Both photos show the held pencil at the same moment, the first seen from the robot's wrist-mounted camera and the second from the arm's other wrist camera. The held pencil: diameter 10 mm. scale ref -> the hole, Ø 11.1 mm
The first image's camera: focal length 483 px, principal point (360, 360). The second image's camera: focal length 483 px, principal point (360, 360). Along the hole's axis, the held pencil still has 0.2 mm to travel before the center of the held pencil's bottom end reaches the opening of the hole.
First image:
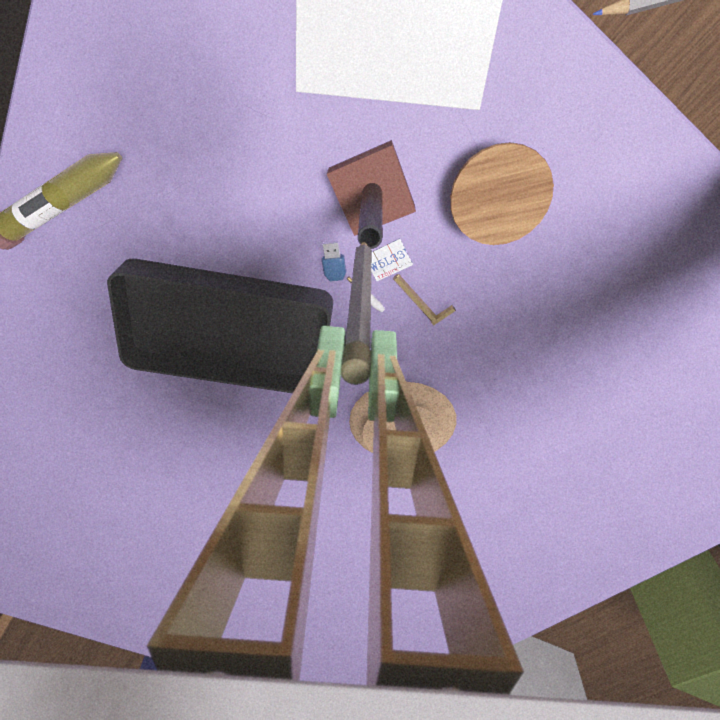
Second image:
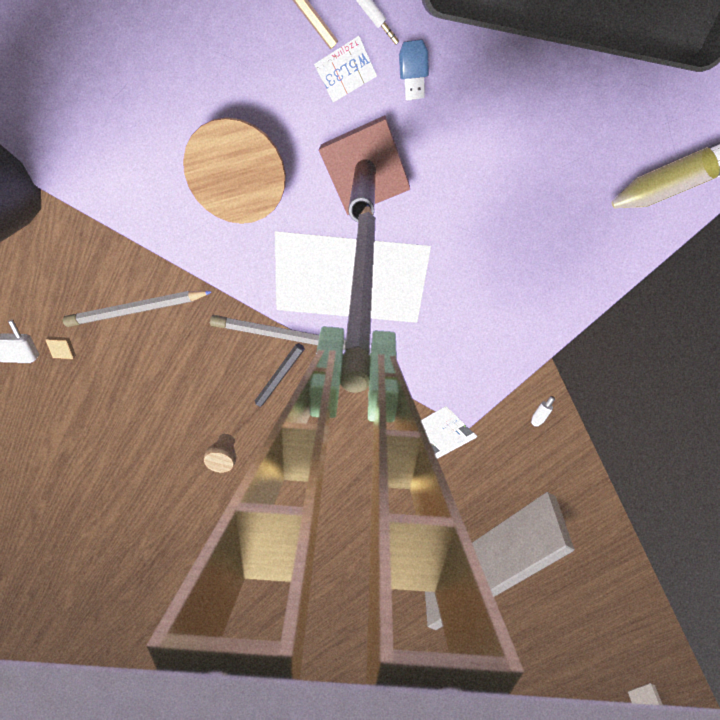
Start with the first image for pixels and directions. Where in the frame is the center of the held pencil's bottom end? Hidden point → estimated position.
(363, 242)

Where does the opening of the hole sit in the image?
(370, 237)

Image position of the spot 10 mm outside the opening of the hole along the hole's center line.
(369, 244)

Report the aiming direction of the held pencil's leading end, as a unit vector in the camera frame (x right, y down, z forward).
[0.03, -0.52, 0.86]

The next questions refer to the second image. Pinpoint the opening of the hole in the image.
(361, 210)

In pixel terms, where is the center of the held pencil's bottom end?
(367, 205)

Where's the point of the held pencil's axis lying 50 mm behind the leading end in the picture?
(364, 251)

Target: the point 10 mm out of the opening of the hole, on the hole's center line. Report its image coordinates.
(360, 217)

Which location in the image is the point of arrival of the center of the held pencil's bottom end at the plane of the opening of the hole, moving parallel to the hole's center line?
(367, 205)

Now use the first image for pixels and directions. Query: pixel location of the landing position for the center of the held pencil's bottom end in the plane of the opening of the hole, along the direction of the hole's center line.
(363, 242)

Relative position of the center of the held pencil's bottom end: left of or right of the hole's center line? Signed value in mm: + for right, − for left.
-3.3

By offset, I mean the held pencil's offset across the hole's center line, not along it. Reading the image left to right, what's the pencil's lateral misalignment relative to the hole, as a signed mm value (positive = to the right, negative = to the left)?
-3.3 mm

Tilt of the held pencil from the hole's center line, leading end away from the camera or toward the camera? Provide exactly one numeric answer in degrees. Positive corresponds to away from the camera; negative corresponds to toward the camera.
5

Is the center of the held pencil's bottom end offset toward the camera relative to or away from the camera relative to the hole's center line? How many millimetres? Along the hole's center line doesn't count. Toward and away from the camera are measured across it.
away, 3.1 mm

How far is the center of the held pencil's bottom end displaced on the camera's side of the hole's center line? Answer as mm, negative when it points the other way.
-3.1

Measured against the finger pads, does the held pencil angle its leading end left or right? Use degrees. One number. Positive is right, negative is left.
0
